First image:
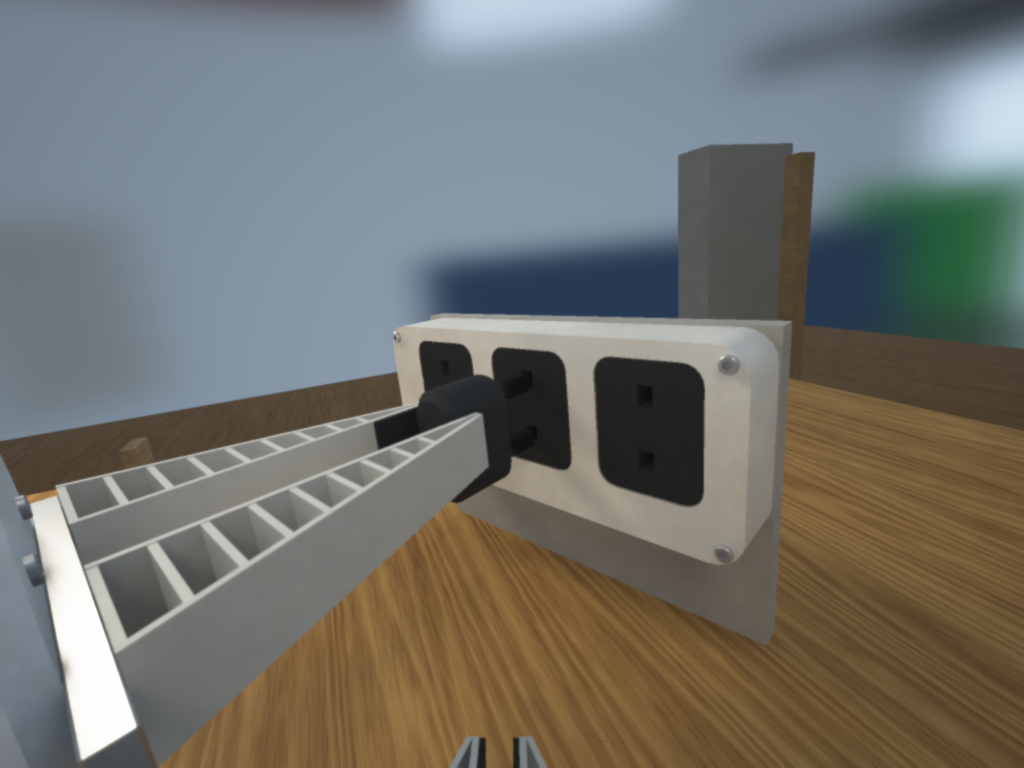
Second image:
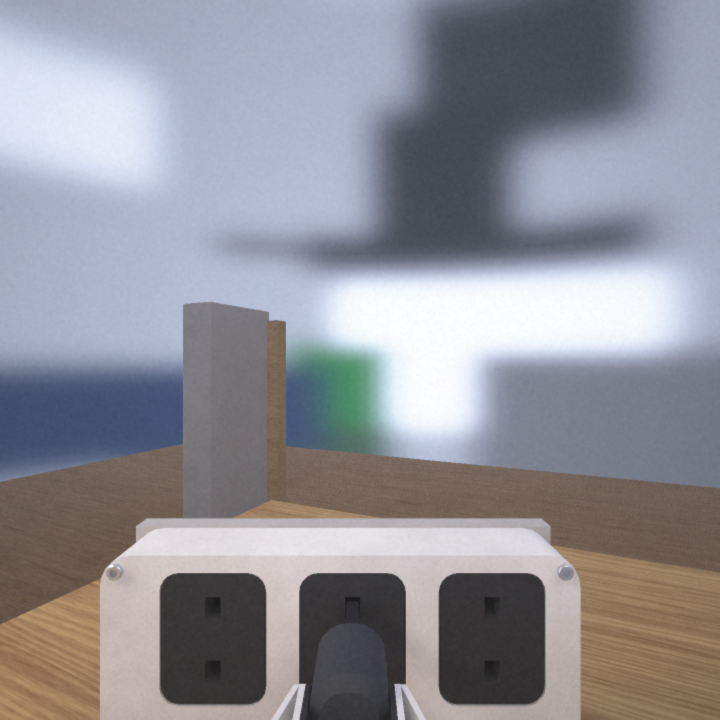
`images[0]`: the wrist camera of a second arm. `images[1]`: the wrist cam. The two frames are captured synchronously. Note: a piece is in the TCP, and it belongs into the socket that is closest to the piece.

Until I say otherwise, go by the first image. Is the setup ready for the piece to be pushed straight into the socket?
Yes. It's lined up and straight, so guide it straight in.
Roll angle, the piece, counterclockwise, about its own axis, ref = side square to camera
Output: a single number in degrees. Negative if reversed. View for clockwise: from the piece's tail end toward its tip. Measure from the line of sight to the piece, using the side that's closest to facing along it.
-26
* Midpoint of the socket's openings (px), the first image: (529, 408)
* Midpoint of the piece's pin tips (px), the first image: (528, 409)
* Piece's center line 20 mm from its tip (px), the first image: (491, 425)
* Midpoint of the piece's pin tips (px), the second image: (352, 641)
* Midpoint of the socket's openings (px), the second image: (352, 639)
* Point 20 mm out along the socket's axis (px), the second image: (351, 681)
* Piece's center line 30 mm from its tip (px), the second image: (350, 711)
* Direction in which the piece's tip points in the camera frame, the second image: [0.00, 0.00, 1.00]
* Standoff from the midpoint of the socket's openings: 1.0 mm
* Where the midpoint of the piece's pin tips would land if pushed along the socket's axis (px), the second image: (352, 640)
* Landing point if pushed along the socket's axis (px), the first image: (530, 408)
